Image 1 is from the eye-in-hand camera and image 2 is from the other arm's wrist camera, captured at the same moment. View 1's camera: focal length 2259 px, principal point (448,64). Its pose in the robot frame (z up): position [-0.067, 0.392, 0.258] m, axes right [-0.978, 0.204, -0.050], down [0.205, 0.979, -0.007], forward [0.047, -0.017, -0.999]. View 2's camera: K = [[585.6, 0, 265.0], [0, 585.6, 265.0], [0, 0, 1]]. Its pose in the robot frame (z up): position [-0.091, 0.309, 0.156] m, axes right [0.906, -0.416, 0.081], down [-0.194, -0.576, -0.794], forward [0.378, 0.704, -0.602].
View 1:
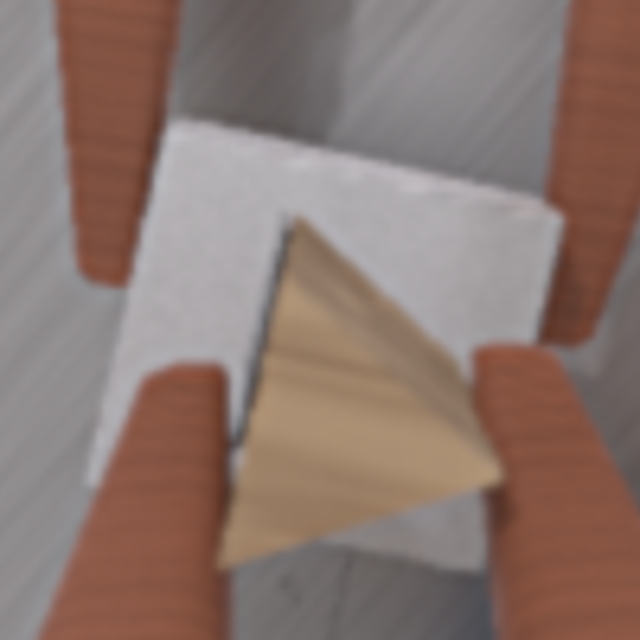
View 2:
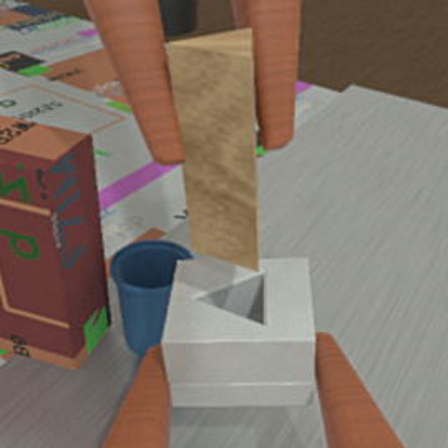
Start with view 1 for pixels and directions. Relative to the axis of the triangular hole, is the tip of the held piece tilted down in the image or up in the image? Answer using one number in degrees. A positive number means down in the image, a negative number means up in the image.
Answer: 0
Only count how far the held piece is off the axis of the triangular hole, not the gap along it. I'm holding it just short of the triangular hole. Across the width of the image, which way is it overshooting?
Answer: To the right.
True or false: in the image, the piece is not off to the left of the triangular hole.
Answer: True
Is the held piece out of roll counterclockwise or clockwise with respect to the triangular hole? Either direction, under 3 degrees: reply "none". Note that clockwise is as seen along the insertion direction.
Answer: none
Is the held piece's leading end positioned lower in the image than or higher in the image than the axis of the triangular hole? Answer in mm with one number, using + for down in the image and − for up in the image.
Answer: -4
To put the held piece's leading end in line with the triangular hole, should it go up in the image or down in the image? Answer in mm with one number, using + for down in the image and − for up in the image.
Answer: 4
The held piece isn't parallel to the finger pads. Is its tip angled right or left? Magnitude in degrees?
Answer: 0 degrees
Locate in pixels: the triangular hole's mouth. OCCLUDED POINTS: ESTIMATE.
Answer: (324,353)
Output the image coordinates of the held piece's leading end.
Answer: (334,333)
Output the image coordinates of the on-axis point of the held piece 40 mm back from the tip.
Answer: (335,423)
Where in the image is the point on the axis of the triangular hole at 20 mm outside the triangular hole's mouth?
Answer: (323,391)
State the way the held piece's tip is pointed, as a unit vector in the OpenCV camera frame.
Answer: [-0.05, -0.02, 1.00]
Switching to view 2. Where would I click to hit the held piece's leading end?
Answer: (236,249)
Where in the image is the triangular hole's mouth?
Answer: (240,295)
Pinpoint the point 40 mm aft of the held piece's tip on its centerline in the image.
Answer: (225,76)
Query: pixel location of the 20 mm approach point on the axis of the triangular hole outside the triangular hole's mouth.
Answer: (236,230)
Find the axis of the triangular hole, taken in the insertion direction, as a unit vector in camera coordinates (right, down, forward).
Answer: [0.02, 0.80, 0.60]
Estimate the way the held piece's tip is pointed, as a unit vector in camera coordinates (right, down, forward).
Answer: [0.02, 0.80, 0.60]
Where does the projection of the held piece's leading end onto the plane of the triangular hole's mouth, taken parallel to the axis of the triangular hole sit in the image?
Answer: (240,306)
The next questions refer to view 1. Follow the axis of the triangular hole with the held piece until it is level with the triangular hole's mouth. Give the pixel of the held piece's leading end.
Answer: (334,305)
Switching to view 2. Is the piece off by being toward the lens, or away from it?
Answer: Toward the lens, 4 mm.
